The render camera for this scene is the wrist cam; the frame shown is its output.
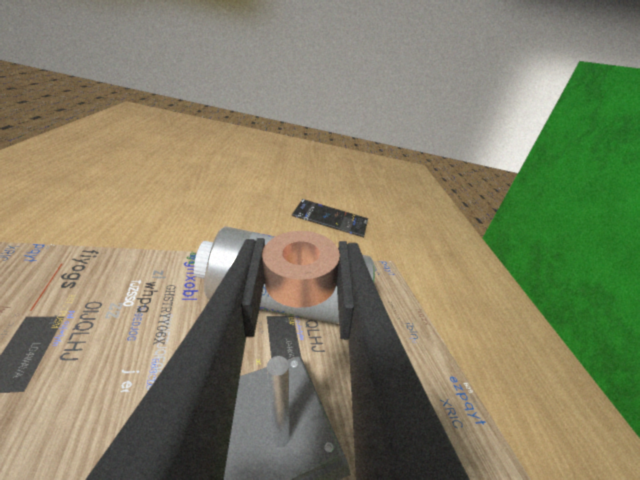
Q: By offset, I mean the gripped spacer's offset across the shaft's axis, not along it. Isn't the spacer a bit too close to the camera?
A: Yes
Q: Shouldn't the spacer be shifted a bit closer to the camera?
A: No
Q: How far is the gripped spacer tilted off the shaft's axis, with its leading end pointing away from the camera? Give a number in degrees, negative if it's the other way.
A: 1
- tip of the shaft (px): (277, 365)
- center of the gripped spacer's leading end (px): (300, 281)
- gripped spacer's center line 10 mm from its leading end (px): (301, 255)
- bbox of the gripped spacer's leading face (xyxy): [264, 258, 336, 308]
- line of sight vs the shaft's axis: 34°
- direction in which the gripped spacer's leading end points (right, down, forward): [-0.04, 0.80, 0.60]
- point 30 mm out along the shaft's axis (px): (275, 317)
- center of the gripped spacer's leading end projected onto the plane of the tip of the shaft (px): (299, 384)
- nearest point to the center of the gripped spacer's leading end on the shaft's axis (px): (273, 262)
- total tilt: 1°
